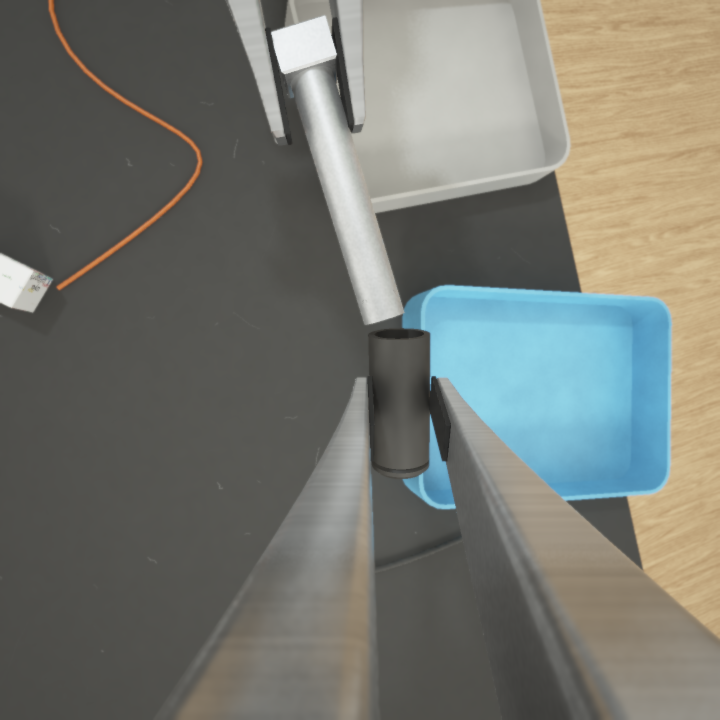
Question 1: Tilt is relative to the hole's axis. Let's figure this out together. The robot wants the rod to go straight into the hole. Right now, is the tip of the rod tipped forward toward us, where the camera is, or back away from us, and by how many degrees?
Forward toward us, 6.1 degrees.
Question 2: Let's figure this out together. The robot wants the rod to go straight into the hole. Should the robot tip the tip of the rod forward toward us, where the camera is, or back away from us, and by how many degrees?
Back away from us, 6.1 degrees.
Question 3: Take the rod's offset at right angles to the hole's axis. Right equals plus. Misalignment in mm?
-4.0 mm
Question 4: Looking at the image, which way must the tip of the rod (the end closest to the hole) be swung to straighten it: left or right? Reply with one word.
left
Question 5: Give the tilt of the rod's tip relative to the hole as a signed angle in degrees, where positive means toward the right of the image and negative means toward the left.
+16.0°
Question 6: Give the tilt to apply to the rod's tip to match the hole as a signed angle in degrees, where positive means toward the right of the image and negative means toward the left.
-16.0°
